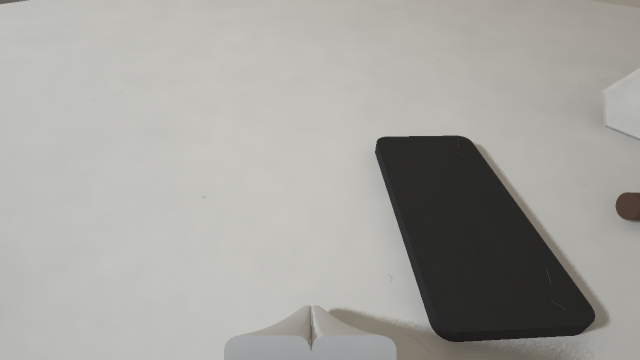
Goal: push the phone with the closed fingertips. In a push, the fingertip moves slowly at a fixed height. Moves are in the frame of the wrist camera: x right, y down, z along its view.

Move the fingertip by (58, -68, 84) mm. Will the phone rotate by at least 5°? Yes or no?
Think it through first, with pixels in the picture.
The push goes from (311, 318) to (400, 166).
In the picture, it goes mostly up.
The center of mass is at (456, 210).
The push's line passes left of the center of mass.
Pushing up, left of the center of mass, turns it clockwise.
Answer: Yes
